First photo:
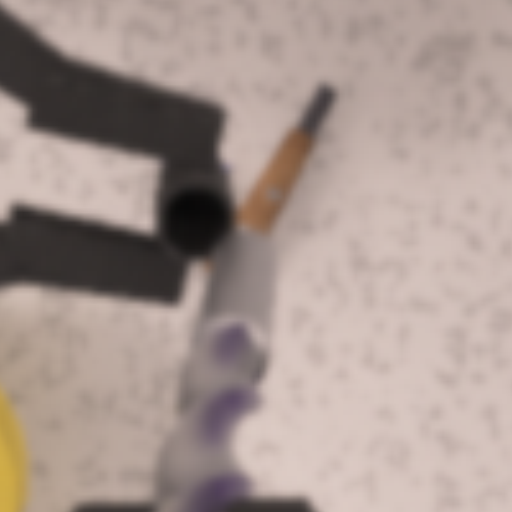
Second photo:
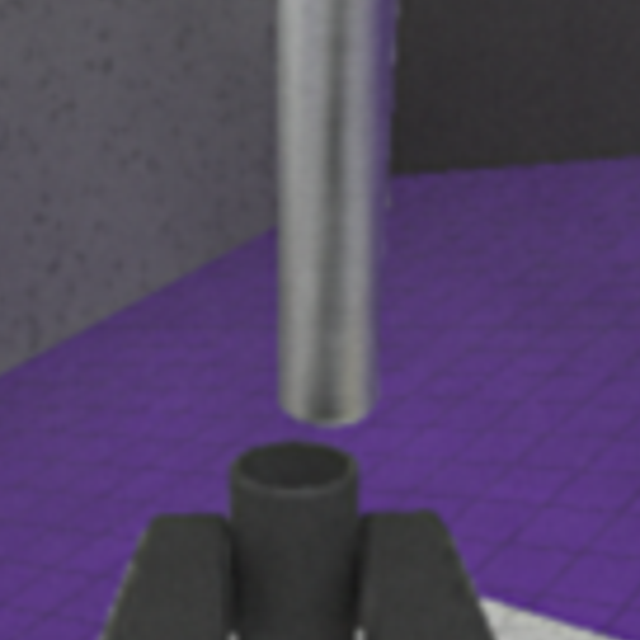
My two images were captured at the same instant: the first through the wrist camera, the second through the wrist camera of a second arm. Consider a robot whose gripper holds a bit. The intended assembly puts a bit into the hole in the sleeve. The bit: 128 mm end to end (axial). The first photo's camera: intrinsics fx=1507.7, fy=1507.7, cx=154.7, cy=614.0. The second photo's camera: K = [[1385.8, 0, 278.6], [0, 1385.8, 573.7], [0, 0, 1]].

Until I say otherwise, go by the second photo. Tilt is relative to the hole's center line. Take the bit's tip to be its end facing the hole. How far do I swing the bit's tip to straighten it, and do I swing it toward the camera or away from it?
5°, toward the camera

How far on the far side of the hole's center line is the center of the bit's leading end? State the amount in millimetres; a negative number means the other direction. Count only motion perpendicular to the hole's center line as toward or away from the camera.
+10.1

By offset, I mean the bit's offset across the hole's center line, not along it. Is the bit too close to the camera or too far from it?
Too far
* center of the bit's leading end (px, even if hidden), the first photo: [246, 261]
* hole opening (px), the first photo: [195, 222]
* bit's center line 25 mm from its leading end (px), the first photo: [239, 298]
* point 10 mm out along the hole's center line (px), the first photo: [196, 235]
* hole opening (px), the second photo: [294, 465]
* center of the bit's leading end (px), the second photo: [326, 407]
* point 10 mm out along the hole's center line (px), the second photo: [293, 380]
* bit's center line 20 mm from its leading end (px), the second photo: [331, 242]
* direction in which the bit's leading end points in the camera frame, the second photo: [-0.01, 0.83, 0.55]
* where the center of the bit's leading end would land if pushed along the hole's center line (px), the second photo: [326, 430]
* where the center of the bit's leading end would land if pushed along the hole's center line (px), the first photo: [245, 257]

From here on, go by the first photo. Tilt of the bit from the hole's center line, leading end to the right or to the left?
right

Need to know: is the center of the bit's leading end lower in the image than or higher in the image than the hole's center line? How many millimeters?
6.1 mm lower

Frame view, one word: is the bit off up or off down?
down
